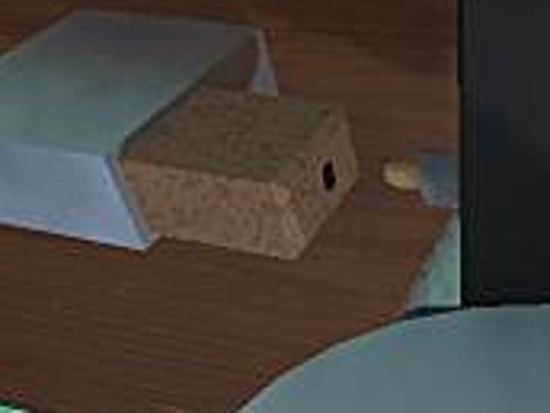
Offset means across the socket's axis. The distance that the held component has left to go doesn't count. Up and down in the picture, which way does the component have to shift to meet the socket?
Down
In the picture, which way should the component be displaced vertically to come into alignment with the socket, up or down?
Down
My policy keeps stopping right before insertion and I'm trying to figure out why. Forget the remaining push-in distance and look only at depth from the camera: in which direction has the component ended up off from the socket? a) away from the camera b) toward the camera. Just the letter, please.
a
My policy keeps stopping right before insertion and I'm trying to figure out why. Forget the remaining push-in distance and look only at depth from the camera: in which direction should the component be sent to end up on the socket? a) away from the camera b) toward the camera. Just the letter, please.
b
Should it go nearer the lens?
Yes
